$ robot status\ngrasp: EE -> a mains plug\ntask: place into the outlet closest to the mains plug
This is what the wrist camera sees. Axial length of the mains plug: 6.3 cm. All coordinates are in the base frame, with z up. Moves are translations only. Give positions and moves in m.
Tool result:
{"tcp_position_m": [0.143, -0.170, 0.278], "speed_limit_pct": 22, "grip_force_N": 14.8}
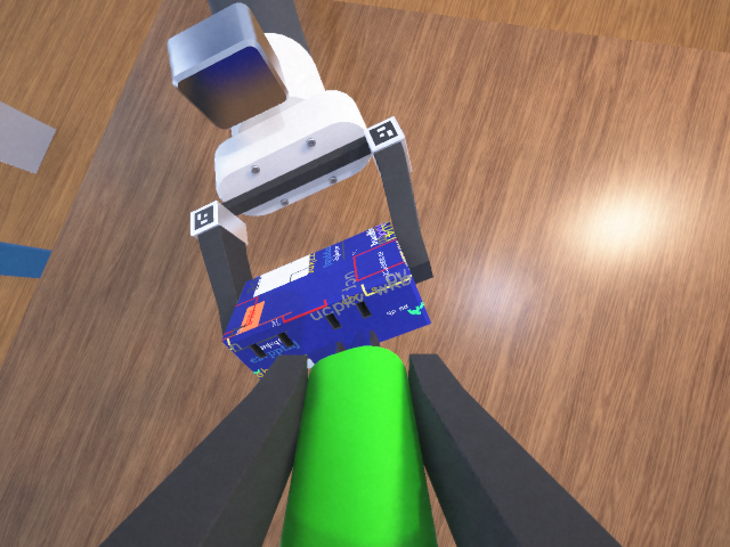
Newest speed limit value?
22%
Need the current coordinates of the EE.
[0.143, -0.170, 0.278]
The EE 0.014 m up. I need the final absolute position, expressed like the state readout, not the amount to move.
[0.143, -0.170, 0.292]
